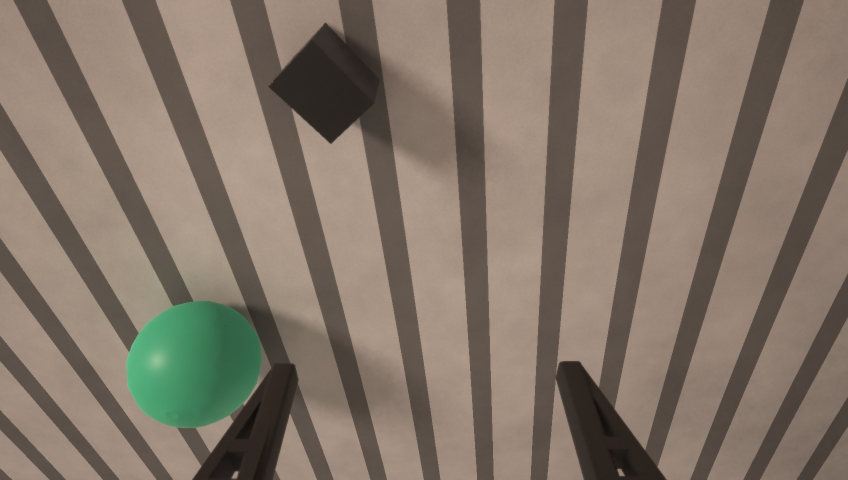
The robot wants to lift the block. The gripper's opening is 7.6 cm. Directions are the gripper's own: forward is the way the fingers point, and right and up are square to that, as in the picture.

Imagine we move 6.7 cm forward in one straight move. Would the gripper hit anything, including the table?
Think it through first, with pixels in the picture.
Path of the gripper's tip: (426, 370) to (425, 239)
Height above the table: 11.4 cm to 4.6 cm
Nothing is in the way.
Answer: No

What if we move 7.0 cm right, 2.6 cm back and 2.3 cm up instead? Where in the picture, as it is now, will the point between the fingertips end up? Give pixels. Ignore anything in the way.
(744, 390)

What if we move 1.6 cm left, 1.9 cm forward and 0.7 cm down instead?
(380, 340)

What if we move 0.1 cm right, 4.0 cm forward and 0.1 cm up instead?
(427, 280)

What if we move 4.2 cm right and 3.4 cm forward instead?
(548, 293)

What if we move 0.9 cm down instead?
(427, 389)

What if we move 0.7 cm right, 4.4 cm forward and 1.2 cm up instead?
(445, 249)

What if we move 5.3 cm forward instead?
(425, 260)
